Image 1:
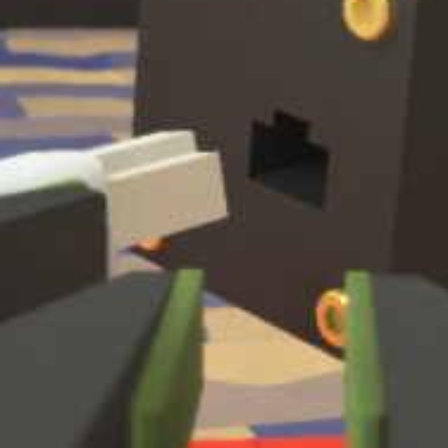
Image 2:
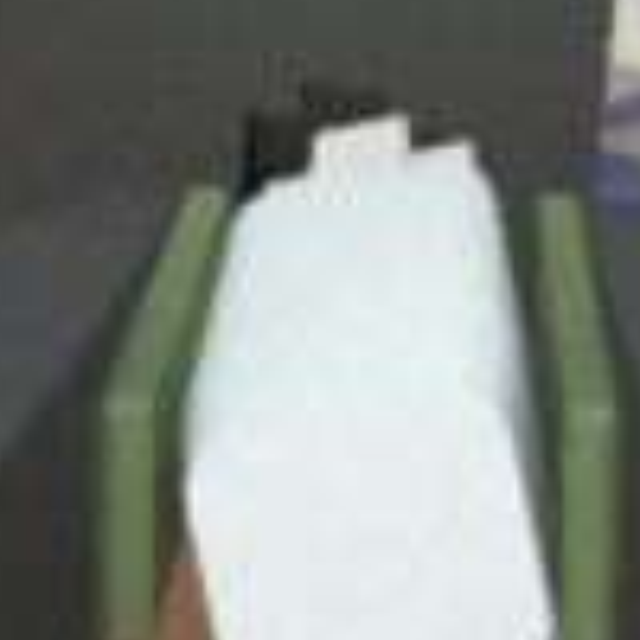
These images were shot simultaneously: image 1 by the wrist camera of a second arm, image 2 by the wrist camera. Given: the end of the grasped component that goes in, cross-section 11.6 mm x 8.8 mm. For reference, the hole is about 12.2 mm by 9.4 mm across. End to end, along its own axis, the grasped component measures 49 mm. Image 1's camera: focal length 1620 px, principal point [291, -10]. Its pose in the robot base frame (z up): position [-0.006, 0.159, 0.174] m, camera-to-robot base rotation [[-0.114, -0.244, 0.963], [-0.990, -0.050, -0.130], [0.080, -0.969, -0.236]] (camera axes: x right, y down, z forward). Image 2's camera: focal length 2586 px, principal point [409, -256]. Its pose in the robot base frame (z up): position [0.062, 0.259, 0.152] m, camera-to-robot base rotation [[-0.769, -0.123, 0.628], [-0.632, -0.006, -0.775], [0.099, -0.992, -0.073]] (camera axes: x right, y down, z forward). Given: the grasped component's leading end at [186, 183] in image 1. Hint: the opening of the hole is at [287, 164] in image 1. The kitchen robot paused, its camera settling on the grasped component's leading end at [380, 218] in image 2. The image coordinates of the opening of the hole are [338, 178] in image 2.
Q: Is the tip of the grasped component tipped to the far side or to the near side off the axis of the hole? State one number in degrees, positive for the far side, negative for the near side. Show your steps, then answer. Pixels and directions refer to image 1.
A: Tip at [186, 183]
10 mm back along its center line: [112, 204]
If it were straight, that would be at [110, 203]
The difference has a component of 0.9 px to the near side
At about 6.11 px/mm, that's 0.9 / 6.11 = 0.1 mm
Its back end leans asin(0.1 / 10) = 1° that way, so its tip points to the far side
Answer: 1

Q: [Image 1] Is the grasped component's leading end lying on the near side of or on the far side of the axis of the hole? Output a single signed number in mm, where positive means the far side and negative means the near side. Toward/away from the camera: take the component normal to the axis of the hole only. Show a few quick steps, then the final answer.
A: Image 1: tip at [186, 183], hole at [287, 164]
Image 2: tip at [380, 218], hole at [338, 178]
Let g be the gap along the axis, d the offset away from image 1's camera, and s the offset downward in image 1
s ≈ -0.8 mm
In image 1 it looks 10.6 mm out along the axis: 0.73 g + 0.68 d = 10.6
In image 2 it looks 2.8 mm across the axis (right is positive): -0.85 d + 0.53 s = 2.8
Solving: g = 18.1 mm, d = -3.8 mm
Answer: -3.8

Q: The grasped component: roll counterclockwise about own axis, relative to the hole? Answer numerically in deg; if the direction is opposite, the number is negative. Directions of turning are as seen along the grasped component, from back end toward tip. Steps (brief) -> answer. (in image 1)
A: Across its tip, its midline runs from [180, 141] to [193, 225]
Matched to the hole, that would run from [189, 143] to [184, 223]
So it's rolled about 18° counterclockwise
Answer: 18

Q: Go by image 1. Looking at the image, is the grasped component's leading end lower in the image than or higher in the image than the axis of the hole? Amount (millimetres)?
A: Higher, 0.8 mm

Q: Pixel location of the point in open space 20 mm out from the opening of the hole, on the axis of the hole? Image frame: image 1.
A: [152, 200]

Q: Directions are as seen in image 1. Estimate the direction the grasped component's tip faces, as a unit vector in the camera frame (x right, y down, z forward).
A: [0.69, -0.12, 0.71]

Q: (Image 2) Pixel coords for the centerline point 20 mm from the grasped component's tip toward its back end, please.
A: [377, 326]

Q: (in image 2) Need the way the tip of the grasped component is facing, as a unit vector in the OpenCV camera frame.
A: [0.00, -0.08, 1.00]

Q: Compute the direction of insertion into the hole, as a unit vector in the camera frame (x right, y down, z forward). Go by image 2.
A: [0.02, -0.07, 1.00]

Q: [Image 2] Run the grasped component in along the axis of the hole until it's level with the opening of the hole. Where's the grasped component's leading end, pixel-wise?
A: [388, 145]

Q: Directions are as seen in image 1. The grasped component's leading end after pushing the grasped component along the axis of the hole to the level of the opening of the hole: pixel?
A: [308, 151]
